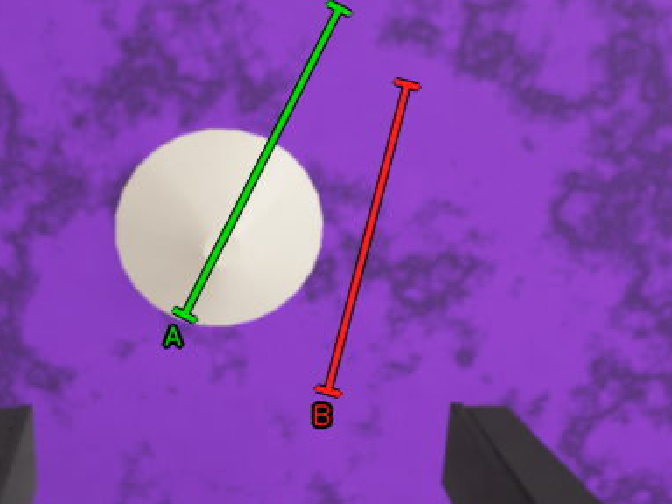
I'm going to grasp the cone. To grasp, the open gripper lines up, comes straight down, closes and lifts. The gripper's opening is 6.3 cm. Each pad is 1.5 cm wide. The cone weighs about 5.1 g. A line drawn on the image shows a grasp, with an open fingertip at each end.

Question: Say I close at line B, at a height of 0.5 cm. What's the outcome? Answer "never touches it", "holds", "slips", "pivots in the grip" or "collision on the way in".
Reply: never touches it
